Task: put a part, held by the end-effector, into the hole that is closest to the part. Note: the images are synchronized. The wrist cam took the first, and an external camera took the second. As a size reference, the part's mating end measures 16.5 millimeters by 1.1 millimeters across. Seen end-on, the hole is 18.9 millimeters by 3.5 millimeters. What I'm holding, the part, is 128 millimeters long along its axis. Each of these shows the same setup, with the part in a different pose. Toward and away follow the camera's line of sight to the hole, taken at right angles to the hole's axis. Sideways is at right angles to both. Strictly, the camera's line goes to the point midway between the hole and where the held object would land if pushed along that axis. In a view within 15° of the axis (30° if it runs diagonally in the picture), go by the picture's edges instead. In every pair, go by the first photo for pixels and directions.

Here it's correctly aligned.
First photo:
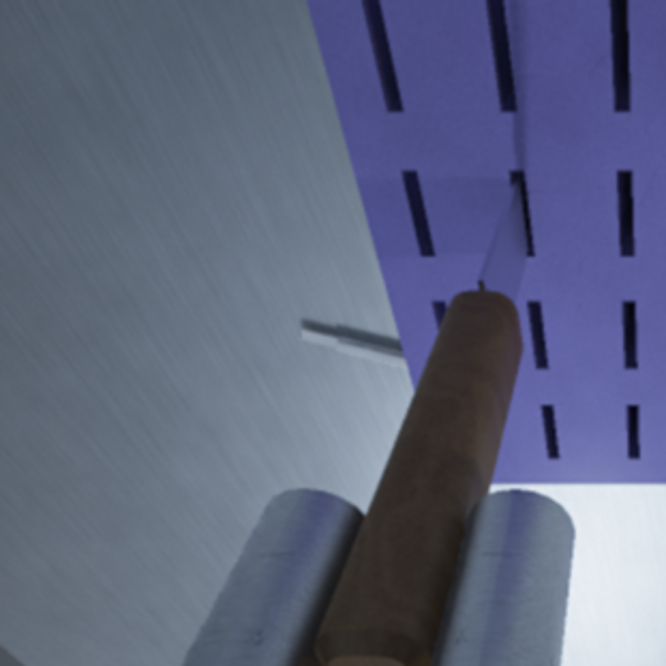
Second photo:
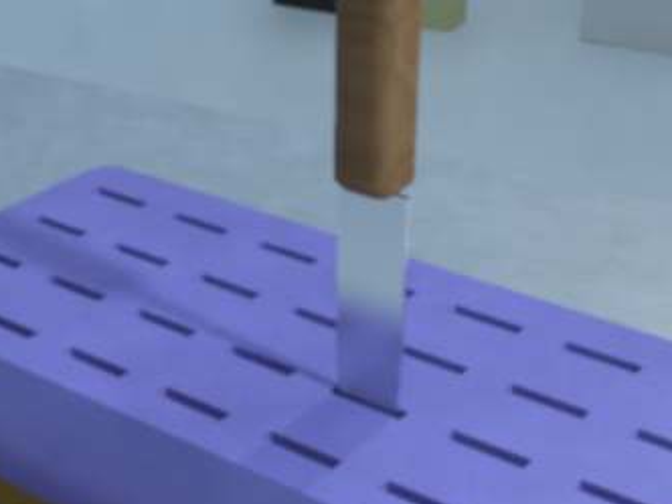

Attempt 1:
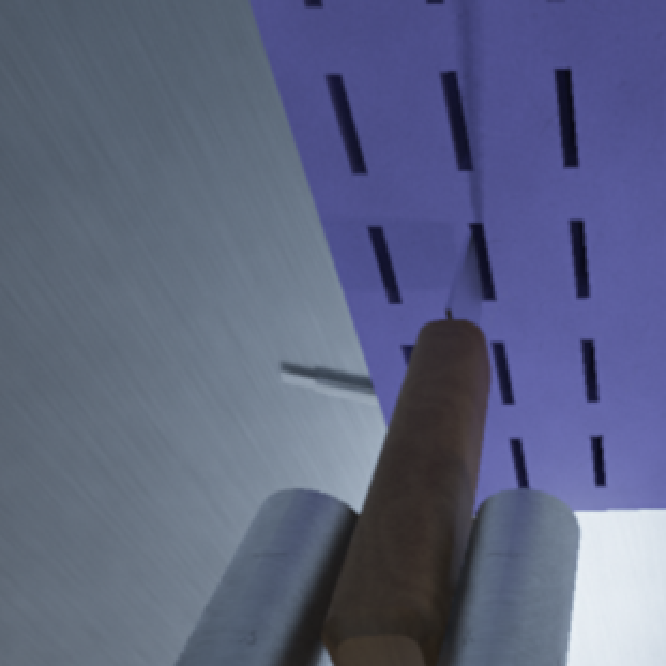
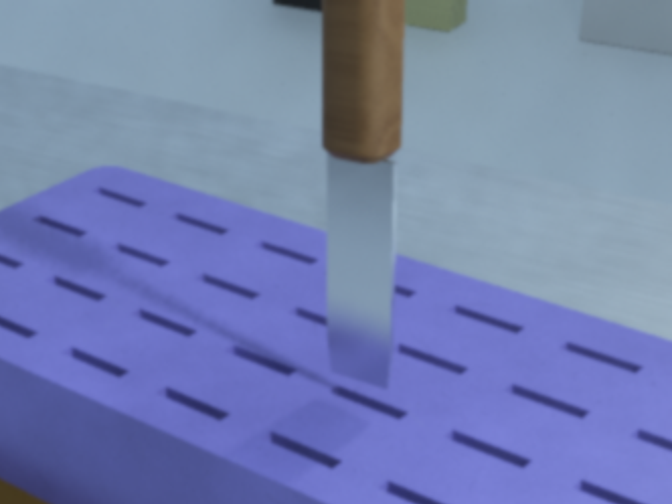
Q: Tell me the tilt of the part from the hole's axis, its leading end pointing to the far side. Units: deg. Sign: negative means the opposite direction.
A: 5.6

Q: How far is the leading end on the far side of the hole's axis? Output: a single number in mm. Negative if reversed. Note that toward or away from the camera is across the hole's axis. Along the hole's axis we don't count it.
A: -2

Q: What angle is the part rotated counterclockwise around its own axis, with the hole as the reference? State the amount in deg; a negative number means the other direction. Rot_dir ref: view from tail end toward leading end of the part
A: -0.9

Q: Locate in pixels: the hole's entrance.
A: (482, 263)
